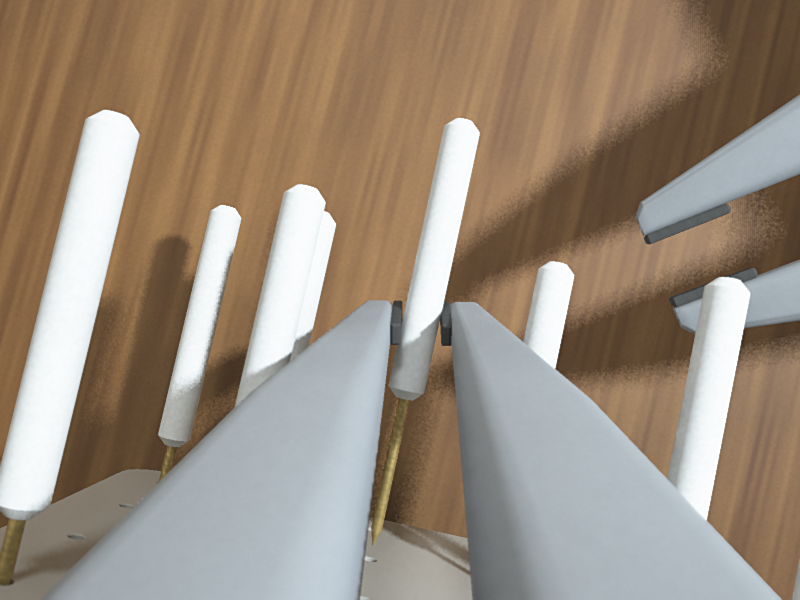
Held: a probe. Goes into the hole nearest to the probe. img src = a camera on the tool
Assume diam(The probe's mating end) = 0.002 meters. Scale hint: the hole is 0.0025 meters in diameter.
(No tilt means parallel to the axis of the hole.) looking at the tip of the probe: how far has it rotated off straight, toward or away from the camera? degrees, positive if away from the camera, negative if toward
+2°

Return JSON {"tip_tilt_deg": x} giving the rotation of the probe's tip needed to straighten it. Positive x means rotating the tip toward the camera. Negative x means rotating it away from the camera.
{"tip_tilt_deg": 2}
